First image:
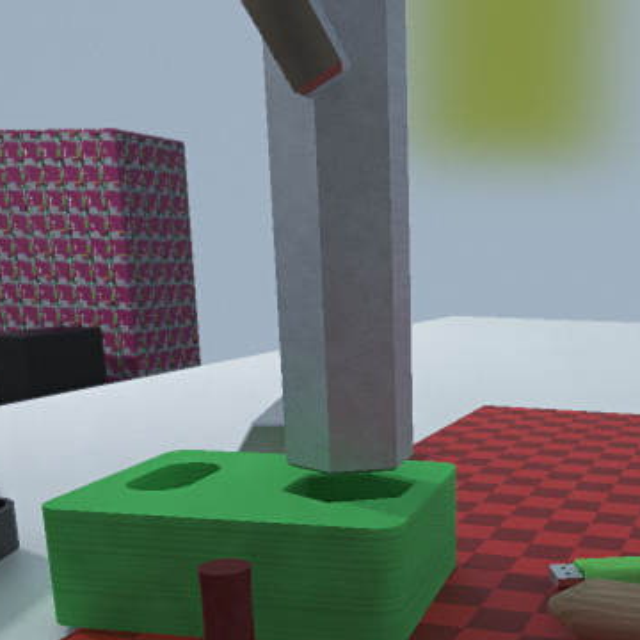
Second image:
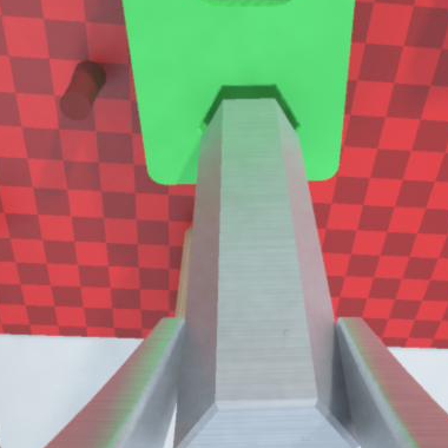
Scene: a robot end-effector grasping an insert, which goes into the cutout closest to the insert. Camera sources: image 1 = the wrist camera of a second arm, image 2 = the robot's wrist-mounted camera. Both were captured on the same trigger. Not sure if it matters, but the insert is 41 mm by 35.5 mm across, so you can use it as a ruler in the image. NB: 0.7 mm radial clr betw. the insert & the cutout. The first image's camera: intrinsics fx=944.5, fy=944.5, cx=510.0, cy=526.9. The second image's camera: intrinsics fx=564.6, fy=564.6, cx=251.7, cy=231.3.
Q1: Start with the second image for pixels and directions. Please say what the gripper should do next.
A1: It's lined up and straight, so push it straight in.
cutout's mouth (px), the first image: [350, 485]
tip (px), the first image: [351, 461]
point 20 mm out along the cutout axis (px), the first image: [348, 423]
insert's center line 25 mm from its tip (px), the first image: [348, 383]
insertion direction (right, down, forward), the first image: [-0.02, 0.96, 0.28]
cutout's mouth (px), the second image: [248, 127]
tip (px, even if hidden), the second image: [249, 137]
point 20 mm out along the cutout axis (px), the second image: [250, 151]
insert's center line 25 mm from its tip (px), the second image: [251, 169]
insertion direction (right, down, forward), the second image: [-0.03, -0.62, 0.79]
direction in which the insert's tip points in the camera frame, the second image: [-0.03, -0.61, 0.79]
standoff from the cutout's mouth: 7.8 mm
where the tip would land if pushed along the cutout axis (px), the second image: [249, 128]
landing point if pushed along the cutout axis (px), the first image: [352, 485]

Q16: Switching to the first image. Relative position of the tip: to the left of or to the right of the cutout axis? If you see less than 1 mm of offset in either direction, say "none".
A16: none
